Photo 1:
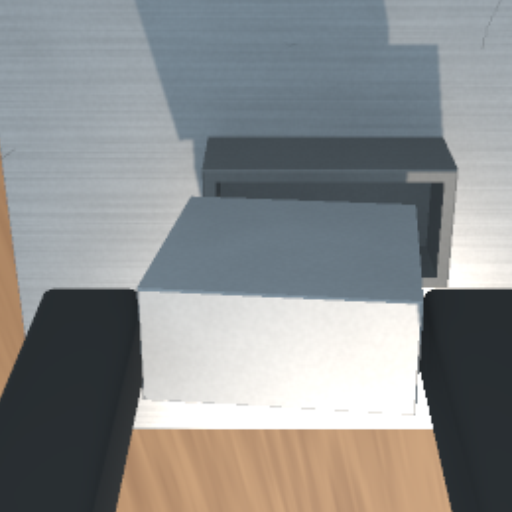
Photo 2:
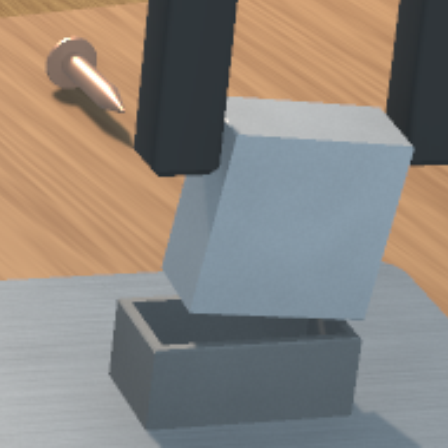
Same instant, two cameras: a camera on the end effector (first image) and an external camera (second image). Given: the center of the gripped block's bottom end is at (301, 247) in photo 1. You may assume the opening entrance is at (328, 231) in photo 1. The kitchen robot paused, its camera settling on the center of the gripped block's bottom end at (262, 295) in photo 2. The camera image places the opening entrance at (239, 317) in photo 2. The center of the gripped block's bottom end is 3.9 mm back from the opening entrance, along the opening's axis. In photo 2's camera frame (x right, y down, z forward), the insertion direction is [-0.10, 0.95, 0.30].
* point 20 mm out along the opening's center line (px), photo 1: (335, 288)
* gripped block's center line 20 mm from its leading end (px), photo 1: (290, 298)
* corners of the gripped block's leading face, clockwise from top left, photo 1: (191, 195), (415, 204), (409, 297), (194, 287)
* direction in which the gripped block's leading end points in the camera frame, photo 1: [0.11, -0.37, 0.92]
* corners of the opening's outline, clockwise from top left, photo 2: (131, 302), (312, 291), (347, 333), (162, 345)
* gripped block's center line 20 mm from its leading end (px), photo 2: (288, 202)
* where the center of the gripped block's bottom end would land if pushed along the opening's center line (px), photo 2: (259, 313)
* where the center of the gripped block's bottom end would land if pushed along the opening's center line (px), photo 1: (300, 237)
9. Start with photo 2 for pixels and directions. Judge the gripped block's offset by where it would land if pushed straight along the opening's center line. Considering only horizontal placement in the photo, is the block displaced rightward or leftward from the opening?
It's displaced rightward.
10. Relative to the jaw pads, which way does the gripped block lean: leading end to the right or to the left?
left
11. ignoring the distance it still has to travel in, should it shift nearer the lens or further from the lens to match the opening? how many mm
nearer the lens, 2.9 mm
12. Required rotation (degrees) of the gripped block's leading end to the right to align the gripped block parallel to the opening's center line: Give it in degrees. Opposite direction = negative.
+7
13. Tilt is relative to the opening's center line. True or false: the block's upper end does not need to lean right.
true
